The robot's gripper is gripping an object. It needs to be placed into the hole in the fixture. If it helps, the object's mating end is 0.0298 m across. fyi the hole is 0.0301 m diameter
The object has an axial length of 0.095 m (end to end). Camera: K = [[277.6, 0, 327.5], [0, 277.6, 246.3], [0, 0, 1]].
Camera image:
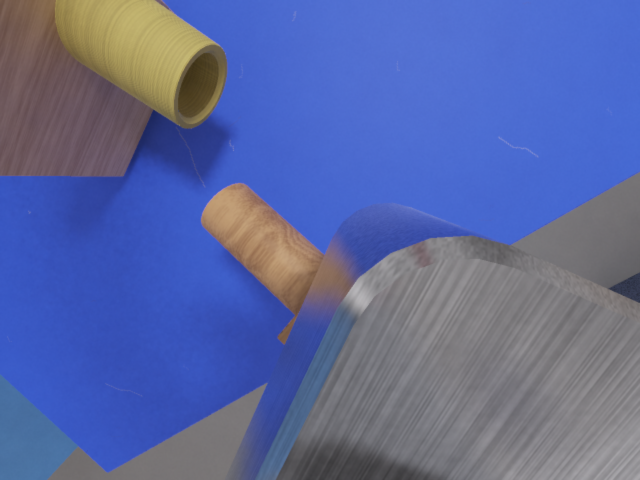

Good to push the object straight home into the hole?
Not yet. Swing the object's tail end 8° up in the image and 17° away from the camera, pivoting on its leading end. Move the object 41.3 mm up in the image and 3.9 mm towards the camera. Then push it straight in.
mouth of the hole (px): [202, 89]
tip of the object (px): [226, 207]
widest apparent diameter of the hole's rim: 68 px
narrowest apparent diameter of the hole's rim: 35 px
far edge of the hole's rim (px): [213, 102]
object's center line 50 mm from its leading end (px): [299, 274]
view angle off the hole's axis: 64°
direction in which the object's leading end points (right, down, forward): [-0.74, -0.66, 0.15]
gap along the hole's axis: 34.8 mm
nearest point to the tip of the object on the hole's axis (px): [268, 133]
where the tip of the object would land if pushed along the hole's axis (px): [163, 168]
